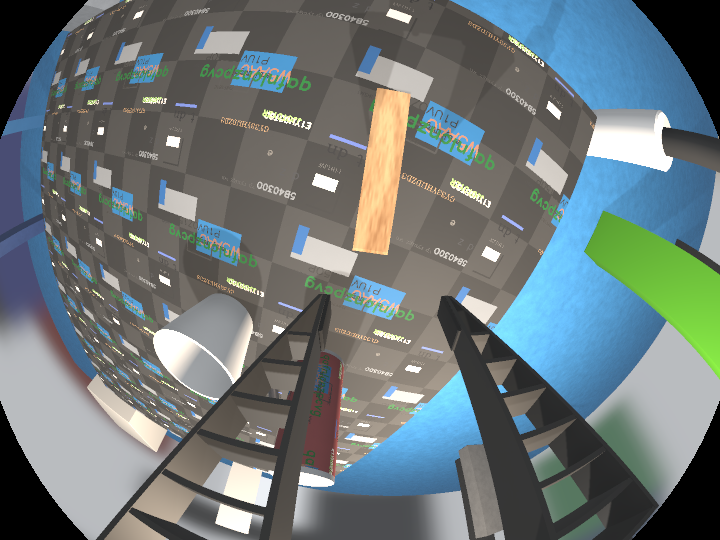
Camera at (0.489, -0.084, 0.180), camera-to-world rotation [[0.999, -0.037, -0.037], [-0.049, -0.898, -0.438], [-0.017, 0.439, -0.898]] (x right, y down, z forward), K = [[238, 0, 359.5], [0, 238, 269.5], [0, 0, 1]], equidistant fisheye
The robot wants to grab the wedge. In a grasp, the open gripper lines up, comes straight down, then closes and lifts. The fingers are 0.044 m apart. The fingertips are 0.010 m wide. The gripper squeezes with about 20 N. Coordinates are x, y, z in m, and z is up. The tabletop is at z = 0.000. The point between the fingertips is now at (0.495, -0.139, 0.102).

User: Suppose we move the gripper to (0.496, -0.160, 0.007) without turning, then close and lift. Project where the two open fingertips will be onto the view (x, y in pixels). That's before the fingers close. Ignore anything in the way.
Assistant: (349, 259) and (404, 260)

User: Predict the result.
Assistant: The fingers miss it, and close on air.

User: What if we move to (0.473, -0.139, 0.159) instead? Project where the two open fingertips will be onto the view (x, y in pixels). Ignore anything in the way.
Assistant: (222, 427) and (401, 447)

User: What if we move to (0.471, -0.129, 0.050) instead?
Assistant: (299, 241) and (374, 242)

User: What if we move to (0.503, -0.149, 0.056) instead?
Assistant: (355, 275) and (428, 276)

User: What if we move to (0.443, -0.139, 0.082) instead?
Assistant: (238, 283) and (319, 286)

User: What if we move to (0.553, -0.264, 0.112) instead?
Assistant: (430, 444) and (483, 435)

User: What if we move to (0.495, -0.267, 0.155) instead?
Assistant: (350, 503) and (417, 501)

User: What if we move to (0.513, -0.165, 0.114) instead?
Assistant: (377, 368) and (473, 363)
